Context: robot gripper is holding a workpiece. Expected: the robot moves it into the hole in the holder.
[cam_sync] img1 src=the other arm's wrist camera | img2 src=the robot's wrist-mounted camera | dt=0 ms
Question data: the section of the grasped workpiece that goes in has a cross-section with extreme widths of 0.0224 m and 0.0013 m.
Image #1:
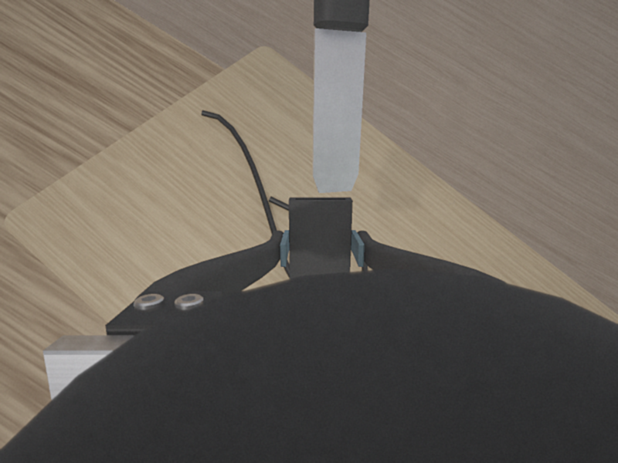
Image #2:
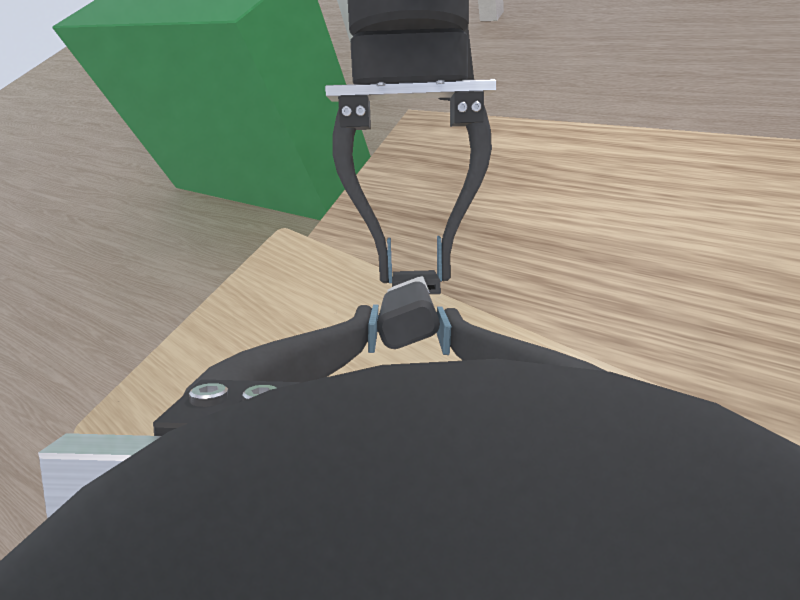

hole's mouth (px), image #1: (320, 199)
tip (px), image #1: (335, 191)
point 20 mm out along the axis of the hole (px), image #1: (320, 156)
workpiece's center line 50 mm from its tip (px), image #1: (339, 74)
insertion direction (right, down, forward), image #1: [0.00, 0.96, 0.29]
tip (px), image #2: (405, 282)
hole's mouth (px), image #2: (416, 287)
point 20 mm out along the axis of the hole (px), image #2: (417, 293)
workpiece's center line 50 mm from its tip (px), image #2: (406, 294)
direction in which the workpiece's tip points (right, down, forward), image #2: [0.00, -0.16, 0.99]
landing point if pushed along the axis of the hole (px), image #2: (405, 281)
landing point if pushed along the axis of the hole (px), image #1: (335, 200)
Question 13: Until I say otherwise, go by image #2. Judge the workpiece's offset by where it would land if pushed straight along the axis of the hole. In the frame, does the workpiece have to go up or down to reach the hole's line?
It has to go down in the frame.
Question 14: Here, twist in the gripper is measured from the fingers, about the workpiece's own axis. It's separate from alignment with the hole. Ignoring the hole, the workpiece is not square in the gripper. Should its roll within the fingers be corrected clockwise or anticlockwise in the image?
Clockwise
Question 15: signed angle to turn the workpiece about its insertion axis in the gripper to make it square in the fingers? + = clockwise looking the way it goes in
+23°
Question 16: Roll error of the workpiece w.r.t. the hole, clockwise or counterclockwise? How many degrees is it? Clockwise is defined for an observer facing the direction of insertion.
counterclockwise, 19°
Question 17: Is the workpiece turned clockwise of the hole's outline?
No.
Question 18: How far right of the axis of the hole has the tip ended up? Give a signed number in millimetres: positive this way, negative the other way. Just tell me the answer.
-6.9
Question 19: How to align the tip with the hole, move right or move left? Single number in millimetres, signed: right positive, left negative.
6.9
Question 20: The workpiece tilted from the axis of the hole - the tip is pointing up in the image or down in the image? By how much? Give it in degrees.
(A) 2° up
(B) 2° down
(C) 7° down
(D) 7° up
B
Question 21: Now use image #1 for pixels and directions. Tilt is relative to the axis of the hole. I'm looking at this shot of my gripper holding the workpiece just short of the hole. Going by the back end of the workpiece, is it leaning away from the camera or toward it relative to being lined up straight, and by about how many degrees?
Toward the camera, 2°
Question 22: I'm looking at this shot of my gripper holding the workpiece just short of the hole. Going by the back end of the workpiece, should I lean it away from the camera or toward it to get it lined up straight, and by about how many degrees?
Away from the camera, 2°
